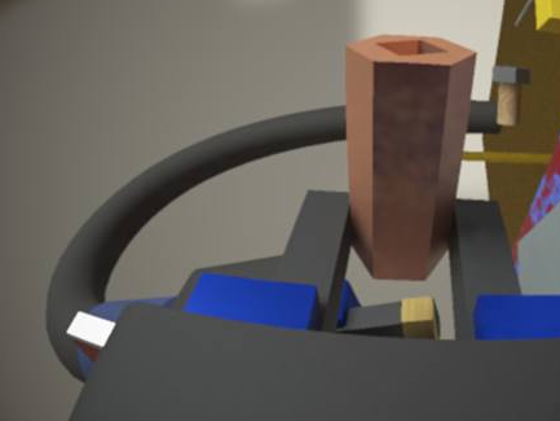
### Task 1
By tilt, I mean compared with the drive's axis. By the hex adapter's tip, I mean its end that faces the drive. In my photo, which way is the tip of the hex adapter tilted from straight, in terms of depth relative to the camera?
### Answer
Away from the camera
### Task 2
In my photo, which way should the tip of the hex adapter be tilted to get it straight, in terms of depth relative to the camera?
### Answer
Toward the camera
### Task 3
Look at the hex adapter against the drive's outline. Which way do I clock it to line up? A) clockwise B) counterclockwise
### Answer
A
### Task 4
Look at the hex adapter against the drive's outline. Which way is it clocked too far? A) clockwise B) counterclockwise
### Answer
B
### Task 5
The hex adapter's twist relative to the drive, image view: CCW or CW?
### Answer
CCW
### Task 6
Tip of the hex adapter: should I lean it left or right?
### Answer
Right.
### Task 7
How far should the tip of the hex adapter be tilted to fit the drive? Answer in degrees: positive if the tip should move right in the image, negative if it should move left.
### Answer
+10.8°
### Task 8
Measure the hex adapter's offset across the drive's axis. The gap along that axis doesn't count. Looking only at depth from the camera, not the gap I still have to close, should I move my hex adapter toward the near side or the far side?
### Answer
Toward the far side.
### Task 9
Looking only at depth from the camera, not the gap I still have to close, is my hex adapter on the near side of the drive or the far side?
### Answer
It's on the near side.
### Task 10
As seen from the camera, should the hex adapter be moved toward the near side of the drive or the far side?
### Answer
far
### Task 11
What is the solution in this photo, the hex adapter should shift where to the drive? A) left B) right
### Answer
B
